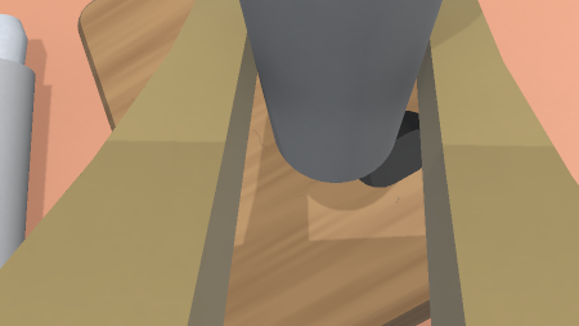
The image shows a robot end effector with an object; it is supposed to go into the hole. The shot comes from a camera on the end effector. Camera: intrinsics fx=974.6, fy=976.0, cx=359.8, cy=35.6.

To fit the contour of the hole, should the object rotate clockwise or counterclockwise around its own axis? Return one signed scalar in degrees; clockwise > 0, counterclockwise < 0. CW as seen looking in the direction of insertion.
-25.7
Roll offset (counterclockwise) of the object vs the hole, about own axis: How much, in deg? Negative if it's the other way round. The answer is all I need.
-25.7
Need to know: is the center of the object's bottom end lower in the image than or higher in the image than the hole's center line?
lower
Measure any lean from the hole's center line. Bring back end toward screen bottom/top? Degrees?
Toward screen bottom, 6.1°
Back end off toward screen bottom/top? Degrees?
Toward screen top, 6.1°
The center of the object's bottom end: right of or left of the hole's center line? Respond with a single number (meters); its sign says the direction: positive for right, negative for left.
-0.004
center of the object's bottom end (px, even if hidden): (334, 154)
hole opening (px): (392, 148)
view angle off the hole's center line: 22.9°
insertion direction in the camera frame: [0.32, 0.36, 0.88]
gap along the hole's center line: 0.009 m
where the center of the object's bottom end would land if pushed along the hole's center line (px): (360, 173)
